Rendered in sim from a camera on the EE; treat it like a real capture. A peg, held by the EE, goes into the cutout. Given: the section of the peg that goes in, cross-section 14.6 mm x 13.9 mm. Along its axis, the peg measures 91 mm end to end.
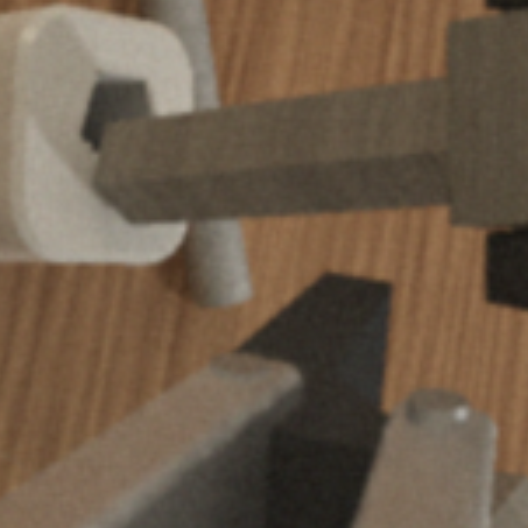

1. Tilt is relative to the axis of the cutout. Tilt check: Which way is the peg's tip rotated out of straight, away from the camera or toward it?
The tip is rotated 3.0° away from the camera.
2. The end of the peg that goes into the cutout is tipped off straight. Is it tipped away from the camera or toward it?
away
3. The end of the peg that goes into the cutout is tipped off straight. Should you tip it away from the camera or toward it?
toward
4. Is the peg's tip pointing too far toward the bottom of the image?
Yes
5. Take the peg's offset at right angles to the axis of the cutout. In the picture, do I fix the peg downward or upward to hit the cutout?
Fix it upward in the picture.
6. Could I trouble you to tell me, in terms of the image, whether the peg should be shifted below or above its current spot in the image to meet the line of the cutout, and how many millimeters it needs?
Above, 6.8 mm
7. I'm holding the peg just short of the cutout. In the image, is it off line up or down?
down
